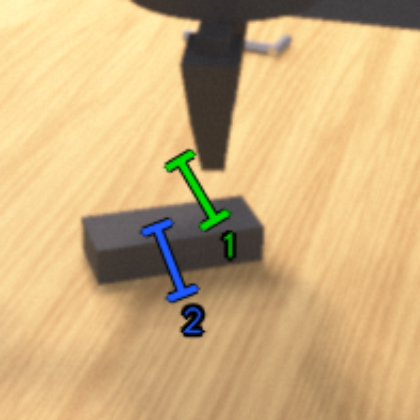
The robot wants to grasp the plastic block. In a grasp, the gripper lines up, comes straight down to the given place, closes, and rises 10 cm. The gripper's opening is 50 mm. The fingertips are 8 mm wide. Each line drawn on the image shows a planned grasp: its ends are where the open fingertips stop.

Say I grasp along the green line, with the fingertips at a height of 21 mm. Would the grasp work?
No
